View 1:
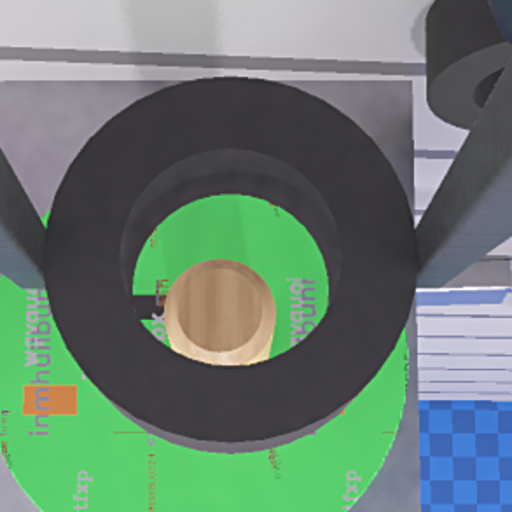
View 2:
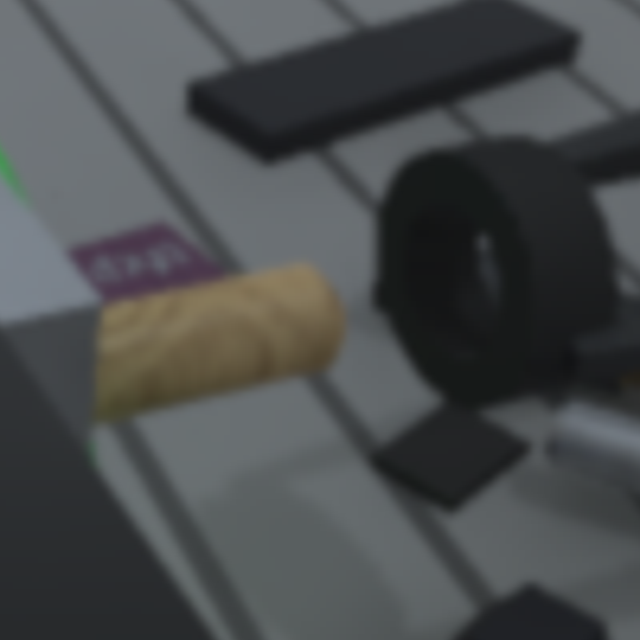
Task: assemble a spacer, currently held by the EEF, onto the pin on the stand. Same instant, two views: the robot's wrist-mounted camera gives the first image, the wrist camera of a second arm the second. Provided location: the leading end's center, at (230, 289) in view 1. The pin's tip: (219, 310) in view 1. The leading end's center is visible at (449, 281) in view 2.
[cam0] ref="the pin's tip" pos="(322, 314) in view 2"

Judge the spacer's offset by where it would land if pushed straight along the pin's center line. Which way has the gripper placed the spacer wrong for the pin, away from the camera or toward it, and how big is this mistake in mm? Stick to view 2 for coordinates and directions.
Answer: Toward the camera, 2.7 mm.

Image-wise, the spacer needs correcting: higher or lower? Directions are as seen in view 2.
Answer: Lower

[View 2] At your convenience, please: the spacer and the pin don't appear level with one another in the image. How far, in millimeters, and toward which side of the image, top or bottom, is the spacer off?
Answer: Toward the top, 0.7 mm
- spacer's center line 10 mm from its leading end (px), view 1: (230, 266)
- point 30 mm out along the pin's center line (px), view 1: (215, 248)
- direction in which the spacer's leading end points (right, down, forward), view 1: [0.00, 0.10, 1.00]
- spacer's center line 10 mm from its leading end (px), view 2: (504, 268)
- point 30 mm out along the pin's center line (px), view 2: (491, 275)
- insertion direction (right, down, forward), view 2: [-0.92, 0.20, -0.33]
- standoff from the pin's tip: 20.6 mm
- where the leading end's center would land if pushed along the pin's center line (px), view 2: (330, 308)
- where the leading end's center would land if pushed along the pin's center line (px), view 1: (231, 325)

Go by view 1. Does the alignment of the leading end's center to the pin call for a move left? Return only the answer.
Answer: yes
